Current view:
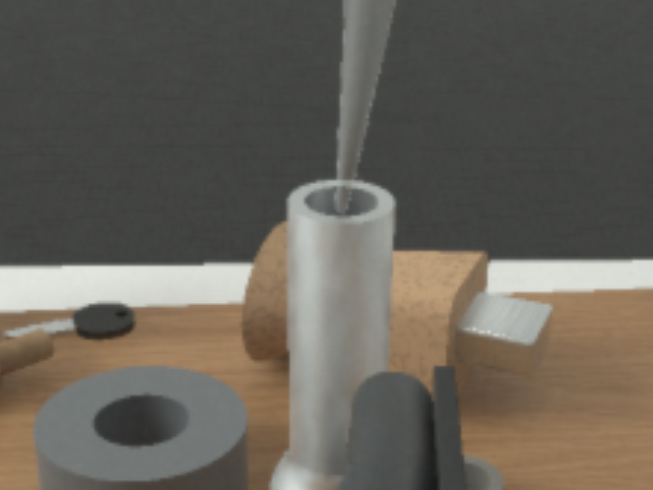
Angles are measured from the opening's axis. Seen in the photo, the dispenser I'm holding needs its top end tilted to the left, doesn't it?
Yes
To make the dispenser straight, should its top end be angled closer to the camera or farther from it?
It should be angled farther from the camera.
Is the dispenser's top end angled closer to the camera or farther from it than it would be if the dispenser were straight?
It's angled closer to the camera.
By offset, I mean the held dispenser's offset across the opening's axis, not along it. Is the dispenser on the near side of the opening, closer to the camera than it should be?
Yes
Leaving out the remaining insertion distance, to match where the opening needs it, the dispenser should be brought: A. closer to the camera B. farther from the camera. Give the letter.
B
